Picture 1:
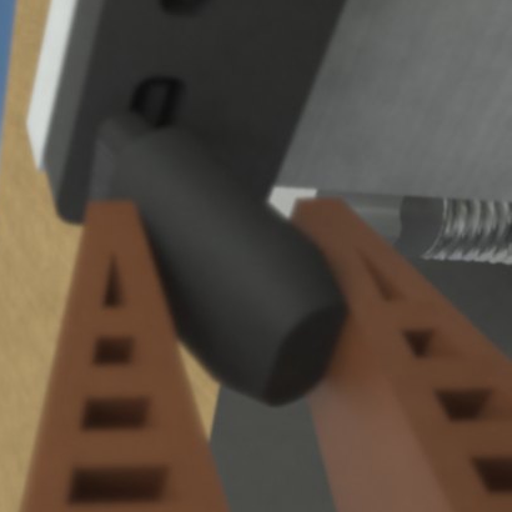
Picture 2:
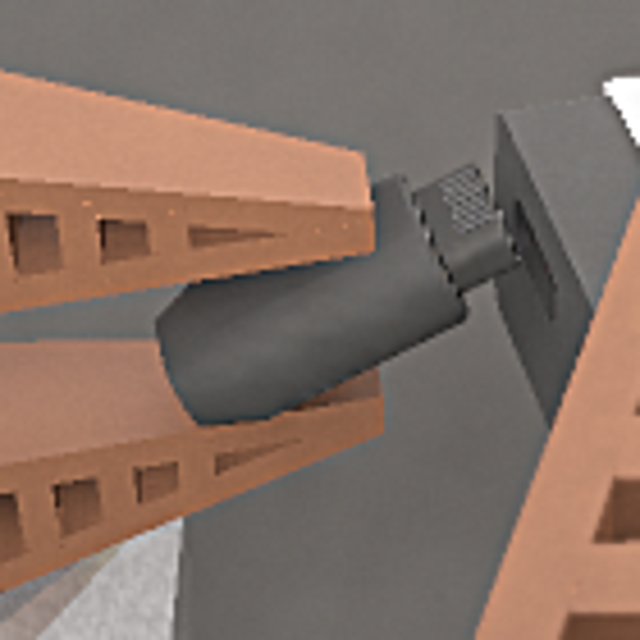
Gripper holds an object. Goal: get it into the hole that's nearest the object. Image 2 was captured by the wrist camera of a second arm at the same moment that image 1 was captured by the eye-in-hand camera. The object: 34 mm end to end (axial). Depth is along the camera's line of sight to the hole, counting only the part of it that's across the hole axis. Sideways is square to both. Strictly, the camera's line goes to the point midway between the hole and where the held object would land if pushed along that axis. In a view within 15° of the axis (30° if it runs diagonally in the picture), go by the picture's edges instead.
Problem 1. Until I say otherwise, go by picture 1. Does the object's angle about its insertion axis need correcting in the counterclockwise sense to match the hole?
No.

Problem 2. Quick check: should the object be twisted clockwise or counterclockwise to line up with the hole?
clockwise

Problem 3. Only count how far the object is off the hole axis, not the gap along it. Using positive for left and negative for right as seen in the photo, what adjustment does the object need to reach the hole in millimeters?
-5.1 mm

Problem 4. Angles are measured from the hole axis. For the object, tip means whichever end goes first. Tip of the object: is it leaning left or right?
Left.

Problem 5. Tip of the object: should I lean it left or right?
Right.

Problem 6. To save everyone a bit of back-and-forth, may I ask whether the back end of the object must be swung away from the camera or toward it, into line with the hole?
Toward

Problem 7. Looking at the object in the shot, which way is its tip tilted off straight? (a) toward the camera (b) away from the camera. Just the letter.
a
